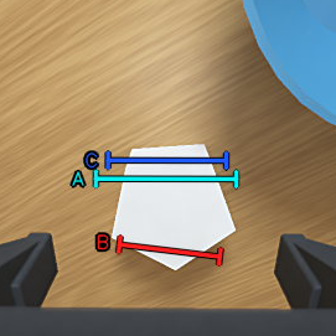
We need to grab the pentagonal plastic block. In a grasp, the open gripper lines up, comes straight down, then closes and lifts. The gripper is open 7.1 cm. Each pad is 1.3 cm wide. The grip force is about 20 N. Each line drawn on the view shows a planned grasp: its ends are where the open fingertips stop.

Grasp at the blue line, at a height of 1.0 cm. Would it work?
Yes
